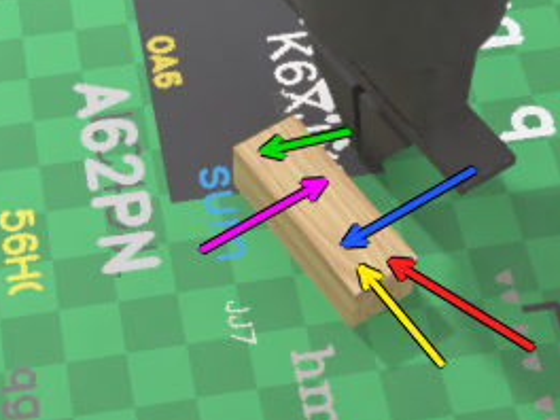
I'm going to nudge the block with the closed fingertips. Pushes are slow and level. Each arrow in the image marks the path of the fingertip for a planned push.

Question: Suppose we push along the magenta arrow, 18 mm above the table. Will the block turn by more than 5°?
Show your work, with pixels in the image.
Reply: The push goes from [203, 249] to [322, 182].
In the image, it goes mostly right.
The center of mass is at [321, 219]. Projected to the push's height, it's at [322, 210].
The push's line passes above the center of mass.
Pushing right, above the center of mass, turns it clockwise.
Answer: Yes
